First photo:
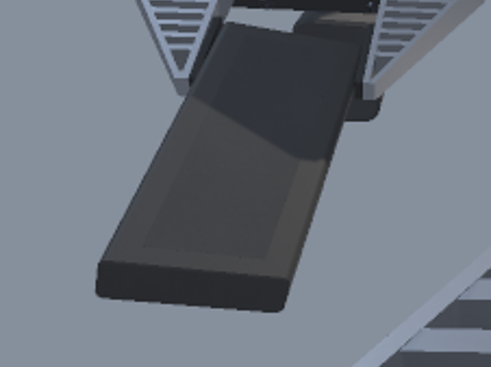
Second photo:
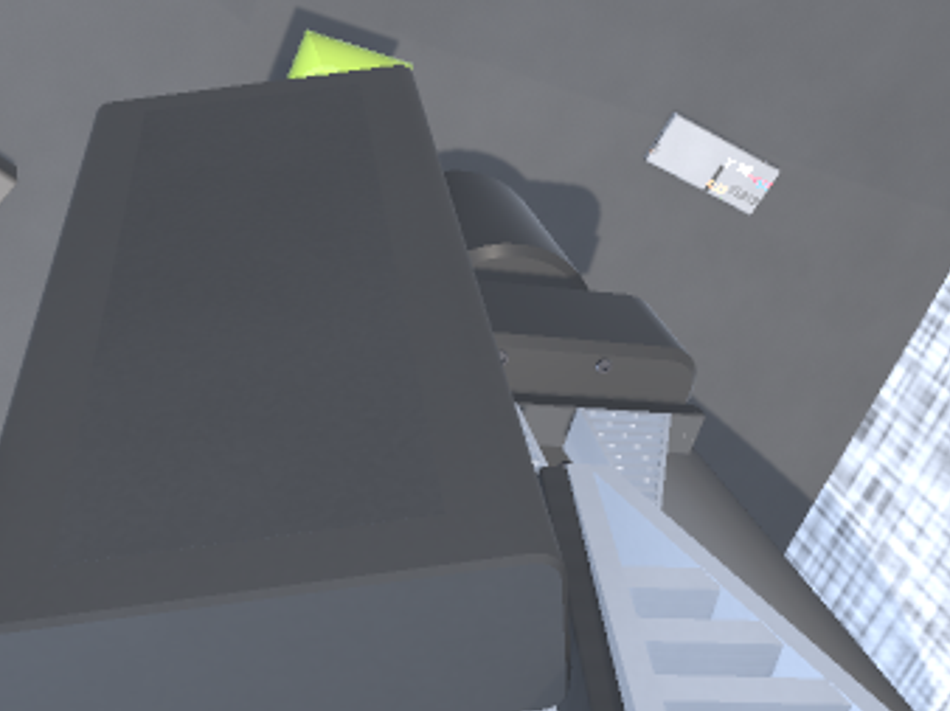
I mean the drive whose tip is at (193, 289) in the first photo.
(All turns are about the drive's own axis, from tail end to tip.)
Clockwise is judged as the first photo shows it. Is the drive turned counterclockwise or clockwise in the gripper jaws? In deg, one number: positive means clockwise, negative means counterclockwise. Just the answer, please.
10.1
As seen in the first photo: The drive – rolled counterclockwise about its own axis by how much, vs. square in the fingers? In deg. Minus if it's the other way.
-10.1
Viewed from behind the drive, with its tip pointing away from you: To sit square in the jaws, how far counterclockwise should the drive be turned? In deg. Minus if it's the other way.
-10.1
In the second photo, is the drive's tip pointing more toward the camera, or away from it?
Away
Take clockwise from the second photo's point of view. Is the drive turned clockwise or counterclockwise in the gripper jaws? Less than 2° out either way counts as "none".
Counterclockwise
